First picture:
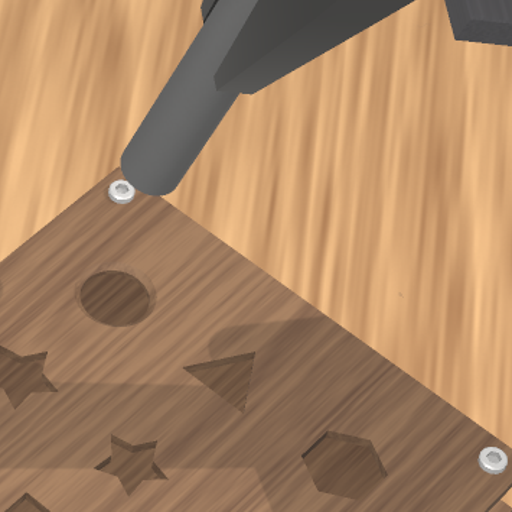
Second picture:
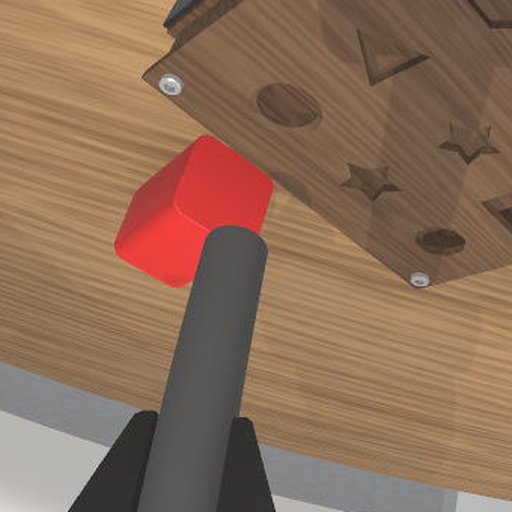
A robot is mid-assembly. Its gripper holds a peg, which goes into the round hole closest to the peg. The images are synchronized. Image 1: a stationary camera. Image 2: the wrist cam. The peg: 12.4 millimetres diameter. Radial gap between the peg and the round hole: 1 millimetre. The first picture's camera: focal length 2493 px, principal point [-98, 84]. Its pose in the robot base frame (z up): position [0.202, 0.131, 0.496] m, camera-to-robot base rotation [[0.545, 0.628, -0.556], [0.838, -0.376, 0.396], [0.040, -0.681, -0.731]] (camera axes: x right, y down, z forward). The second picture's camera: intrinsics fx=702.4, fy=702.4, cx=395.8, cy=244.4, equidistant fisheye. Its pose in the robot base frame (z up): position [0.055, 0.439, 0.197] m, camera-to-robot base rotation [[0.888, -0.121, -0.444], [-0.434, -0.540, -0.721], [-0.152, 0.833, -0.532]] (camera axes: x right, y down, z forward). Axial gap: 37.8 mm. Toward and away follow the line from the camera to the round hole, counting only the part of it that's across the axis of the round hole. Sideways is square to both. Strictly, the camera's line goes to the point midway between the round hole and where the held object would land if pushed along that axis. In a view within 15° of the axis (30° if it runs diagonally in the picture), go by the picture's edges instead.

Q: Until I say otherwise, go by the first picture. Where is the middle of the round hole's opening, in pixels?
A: [115, 293]

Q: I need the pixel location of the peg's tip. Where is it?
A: [147, 172]

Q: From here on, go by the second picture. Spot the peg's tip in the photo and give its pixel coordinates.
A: [236, 244]

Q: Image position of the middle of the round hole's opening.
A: [285, 110]

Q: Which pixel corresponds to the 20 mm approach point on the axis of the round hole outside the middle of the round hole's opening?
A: [262, 179]

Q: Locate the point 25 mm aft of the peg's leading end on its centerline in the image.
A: [213, 348]

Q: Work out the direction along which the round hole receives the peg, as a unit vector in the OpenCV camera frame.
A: [0.15, -0.83, 0.53]

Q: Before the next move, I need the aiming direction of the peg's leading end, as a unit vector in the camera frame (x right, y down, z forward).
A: [0.01, -0.70, 0.71]

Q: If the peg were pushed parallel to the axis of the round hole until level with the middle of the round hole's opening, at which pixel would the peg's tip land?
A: [284, 102]

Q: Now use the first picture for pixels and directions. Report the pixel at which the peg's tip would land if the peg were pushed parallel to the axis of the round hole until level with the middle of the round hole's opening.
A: [127, 293]

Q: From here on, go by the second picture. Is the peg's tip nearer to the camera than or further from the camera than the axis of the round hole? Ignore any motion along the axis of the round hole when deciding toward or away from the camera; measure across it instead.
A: nearer

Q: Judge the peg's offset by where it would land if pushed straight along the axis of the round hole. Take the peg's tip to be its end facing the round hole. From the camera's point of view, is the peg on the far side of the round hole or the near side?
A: The near side

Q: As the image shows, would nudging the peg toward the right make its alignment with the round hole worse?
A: No

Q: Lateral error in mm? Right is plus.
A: -0.8 mm

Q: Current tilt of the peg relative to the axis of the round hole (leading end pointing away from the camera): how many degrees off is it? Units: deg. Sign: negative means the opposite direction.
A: 15

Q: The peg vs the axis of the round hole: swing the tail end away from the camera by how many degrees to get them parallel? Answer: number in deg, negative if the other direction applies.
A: 15
